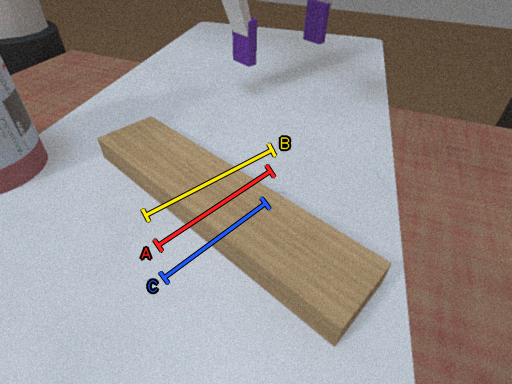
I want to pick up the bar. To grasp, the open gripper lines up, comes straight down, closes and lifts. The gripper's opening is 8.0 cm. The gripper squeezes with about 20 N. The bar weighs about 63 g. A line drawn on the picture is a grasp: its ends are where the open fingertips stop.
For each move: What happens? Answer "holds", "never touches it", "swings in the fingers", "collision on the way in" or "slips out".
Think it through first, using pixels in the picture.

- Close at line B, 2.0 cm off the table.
Open fingertips: (145, 215) and (271, 150)
Way in: clear.
Between the pads: nothing. They close 0.6 cm short of it.
Answer: never touches it
